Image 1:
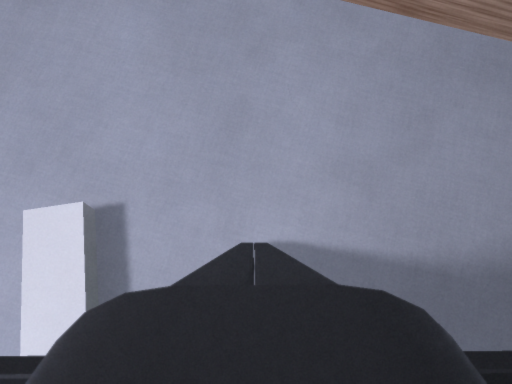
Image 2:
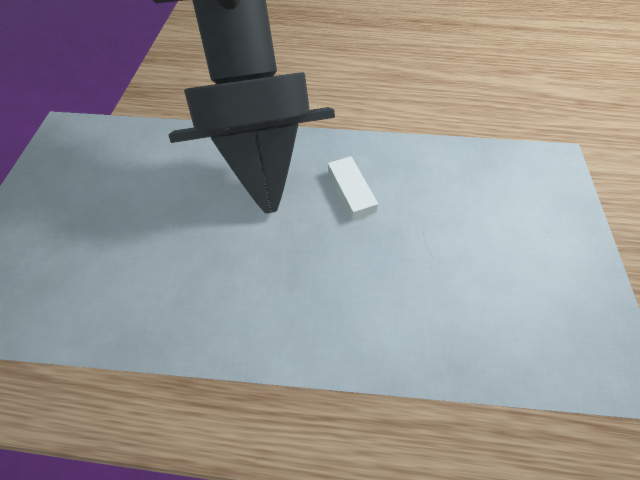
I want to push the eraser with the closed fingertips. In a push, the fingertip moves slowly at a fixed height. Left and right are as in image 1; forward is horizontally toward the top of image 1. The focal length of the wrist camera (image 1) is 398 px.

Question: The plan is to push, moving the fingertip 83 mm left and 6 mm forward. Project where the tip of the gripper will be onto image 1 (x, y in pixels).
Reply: (25, 237)

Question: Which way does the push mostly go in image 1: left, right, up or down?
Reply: left

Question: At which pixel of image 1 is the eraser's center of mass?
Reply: (61, 281)

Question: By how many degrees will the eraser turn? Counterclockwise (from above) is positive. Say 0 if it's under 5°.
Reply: 49

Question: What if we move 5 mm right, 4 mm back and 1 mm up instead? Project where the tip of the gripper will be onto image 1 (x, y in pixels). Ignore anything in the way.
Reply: (267, 264)

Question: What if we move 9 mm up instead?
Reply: (253, 249)
